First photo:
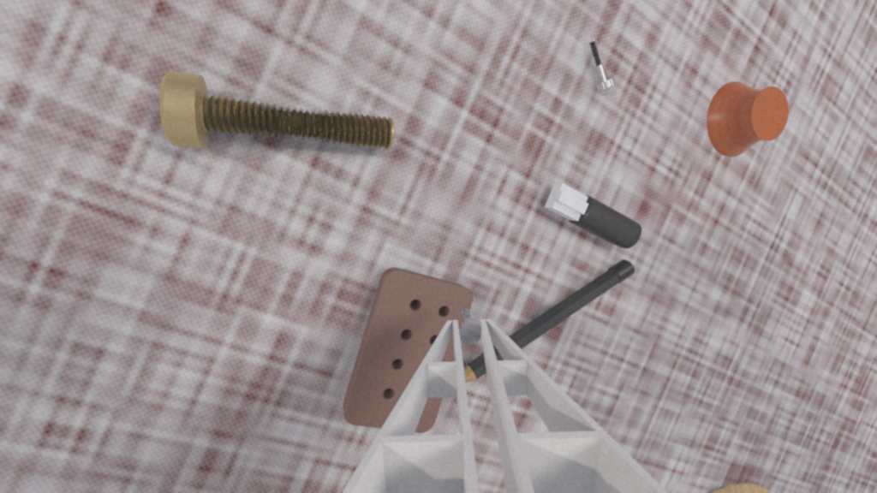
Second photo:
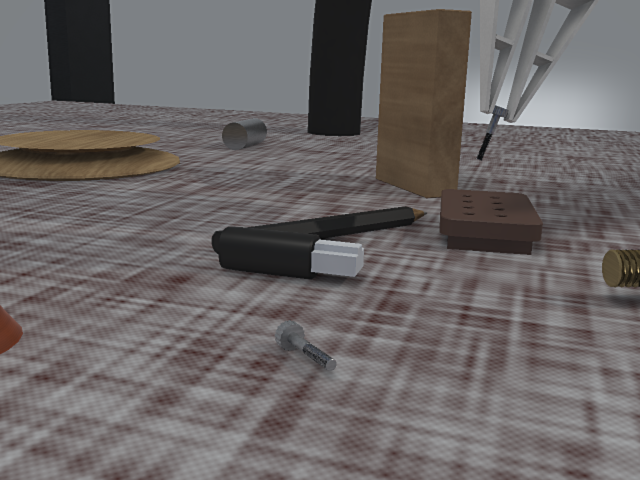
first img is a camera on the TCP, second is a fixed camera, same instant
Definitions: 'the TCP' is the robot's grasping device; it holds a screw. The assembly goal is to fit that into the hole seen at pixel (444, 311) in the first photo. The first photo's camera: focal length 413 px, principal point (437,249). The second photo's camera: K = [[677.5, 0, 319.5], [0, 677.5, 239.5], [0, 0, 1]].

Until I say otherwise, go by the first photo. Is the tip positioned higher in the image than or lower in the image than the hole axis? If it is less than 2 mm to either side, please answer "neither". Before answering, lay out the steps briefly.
Tip at (465,312), hole at (444,311)
Gap along the axis ≈ 22.5 mm
Pushed straight in, it lands at (444,297)
Its miss has a component of 14.5 px up in the image
Scale that way ≈ 2.39 px/mm
Offset = 14.5 / 2.39 = 6.1 mm
So: Higher
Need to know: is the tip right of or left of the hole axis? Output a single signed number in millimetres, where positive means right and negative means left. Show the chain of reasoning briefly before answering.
Tip at (465,312), hole at (444,311)
Gap along the axis ≈ 22.5 mm
Pushed straight in, it lands at (444,297)
Its miss has a component of 0.2 px right
Scale that way ≈ 2.33 px/mm
Offset = 0.2 / 2.33 = 0.1 mm
So: 0.1
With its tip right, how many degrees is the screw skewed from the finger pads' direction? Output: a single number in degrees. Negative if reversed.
0
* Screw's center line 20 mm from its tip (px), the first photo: (469,332)
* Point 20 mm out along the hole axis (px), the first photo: (462,326)
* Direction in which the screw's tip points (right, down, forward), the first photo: [0.00, -0.16, 0.99]
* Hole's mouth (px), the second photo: (468,213)
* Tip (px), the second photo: (478,159)
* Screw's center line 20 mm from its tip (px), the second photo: (498,109)
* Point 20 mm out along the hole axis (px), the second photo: (473,163)
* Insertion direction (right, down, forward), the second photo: [-0.03, 0.97, 0.26]
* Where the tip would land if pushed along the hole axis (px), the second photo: (473,216)
